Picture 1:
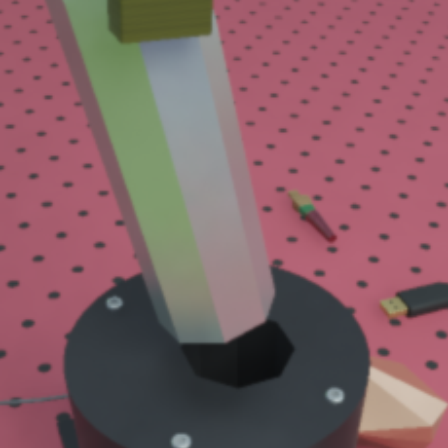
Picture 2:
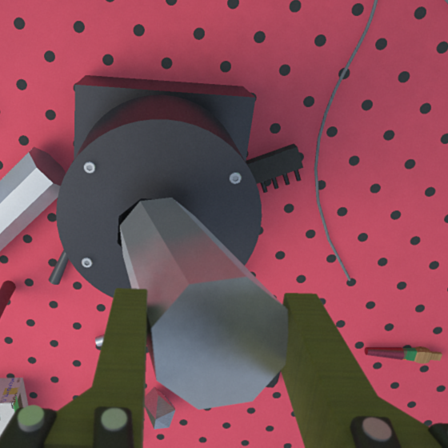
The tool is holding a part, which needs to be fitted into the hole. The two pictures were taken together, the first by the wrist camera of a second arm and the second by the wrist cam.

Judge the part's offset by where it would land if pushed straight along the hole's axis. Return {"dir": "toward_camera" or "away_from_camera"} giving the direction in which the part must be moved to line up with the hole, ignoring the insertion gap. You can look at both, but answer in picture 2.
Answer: {"dir": "away_from_camera"}
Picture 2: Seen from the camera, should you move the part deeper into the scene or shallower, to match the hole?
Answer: Deeper
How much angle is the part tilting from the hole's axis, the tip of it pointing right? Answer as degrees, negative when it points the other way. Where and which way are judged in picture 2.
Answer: -8.6
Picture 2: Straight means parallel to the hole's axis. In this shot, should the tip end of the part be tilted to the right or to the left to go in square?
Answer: It should be tilted to the right.
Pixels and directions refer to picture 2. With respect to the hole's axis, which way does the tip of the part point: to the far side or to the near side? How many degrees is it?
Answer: Far side, 9.9 degrees
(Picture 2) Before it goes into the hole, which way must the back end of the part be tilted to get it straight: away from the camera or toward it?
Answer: The back end must be tilted 9.9° away from the camera.
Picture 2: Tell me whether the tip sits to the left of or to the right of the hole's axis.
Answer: Right
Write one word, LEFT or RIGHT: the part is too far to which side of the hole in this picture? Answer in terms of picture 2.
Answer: RIGHT
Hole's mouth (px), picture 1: (238, 347)
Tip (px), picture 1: (217, 307)
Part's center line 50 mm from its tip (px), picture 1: (174, 158)
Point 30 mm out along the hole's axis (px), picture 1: (239, 274)
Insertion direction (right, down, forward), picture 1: [-0.04, 0.68, 0.73]
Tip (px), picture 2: (159, 236)
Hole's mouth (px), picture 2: (153, 232)
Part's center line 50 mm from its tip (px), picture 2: (181, 274)
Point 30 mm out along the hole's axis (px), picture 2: (152, 261)
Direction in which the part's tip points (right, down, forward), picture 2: [-0.11, -0.21, 0.97]
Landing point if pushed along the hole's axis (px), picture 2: (159, 220)
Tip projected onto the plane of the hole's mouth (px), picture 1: (217, 348)
